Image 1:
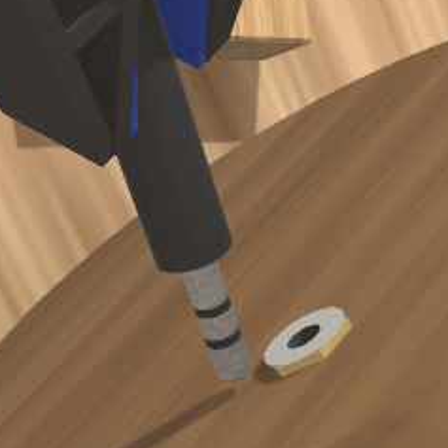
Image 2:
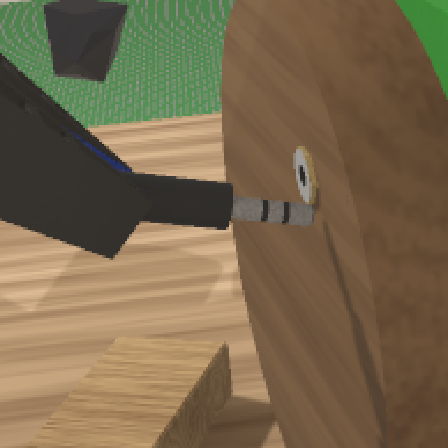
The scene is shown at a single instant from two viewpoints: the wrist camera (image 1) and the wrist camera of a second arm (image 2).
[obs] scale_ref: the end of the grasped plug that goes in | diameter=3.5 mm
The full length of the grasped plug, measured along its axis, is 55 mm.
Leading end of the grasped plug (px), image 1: (235, 373)
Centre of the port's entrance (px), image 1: (303, 336)
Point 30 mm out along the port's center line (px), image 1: (133, 69)
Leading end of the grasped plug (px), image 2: (312, 215)
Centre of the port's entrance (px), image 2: (302, 175)
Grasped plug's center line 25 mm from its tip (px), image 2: (160, 199)
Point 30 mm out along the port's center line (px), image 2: (123, 209)
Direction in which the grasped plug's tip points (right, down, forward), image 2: [0.97, 0.14, 0.22]
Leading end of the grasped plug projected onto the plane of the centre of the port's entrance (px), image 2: (315, 215)
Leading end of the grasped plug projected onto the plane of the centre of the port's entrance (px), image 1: (238, 377)
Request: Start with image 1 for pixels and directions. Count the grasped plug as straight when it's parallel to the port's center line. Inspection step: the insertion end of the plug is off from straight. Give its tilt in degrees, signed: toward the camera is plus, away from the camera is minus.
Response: -10°
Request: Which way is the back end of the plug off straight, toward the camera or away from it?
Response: Toward the camera, by 10°.
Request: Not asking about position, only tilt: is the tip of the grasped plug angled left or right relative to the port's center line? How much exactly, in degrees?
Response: Left, 13°
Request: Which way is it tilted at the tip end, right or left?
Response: left
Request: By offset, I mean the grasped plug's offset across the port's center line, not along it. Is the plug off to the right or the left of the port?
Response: It's off to the left.
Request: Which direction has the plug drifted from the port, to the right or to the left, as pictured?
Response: It has drifted to the left.
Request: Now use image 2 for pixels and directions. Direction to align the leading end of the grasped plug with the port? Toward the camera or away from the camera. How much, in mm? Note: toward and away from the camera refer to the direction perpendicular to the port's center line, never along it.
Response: Away, 3.6 mm
